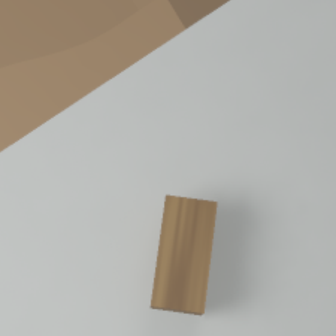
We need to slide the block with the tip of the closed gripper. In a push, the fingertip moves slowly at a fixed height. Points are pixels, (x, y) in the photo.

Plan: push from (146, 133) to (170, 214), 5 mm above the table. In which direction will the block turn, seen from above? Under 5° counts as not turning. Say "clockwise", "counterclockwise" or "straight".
straight
